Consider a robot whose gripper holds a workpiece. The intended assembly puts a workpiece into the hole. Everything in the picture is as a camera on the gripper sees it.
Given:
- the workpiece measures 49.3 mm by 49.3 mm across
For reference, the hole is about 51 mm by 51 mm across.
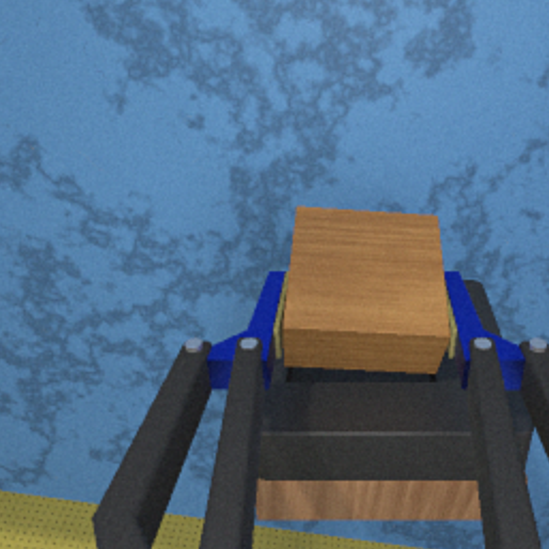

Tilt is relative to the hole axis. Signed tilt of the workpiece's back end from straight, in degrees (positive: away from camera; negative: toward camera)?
-21°
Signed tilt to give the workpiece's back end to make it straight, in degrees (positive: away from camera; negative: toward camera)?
+21°
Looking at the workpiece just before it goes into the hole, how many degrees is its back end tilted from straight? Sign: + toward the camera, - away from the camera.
+21°
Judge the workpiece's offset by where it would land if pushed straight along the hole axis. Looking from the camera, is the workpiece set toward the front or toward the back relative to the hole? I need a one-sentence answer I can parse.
It is set toward the front.
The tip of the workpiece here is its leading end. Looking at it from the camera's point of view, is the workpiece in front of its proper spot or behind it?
front
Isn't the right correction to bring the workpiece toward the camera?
No
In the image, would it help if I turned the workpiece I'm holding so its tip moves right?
Yes
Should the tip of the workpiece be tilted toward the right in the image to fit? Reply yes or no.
yes
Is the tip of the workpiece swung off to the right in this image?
No.
